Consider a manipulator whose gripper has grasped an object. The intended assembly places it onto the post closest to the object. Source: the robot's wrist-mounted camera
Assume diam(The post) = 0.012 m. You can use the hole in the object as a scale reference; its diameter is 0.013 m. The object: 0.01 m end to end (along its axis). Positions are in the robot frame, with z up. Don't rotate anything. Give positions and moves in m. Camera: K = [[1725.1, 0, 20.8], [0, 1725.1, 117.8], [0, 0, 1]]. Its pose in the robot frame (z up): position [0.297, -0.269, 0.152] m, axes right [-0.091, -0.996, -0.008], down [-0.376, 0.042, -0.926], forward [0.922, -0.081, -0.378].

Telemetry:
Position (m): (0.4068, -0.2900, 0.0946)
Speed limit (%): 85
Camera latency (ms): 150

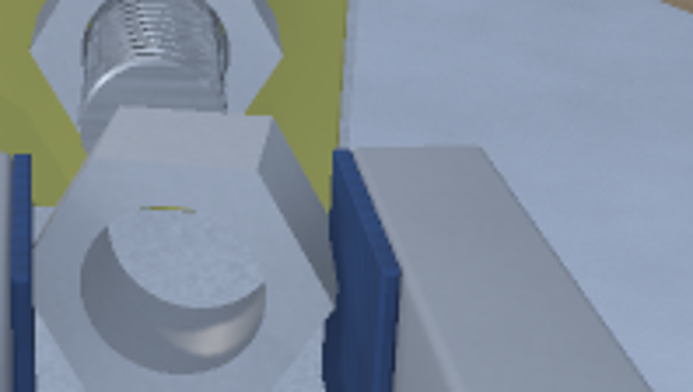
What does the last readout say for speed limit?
85%
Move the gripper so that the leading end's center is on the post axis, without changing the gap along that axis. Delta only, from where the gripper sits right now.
(0.0006, 0.0032, 0.0043)
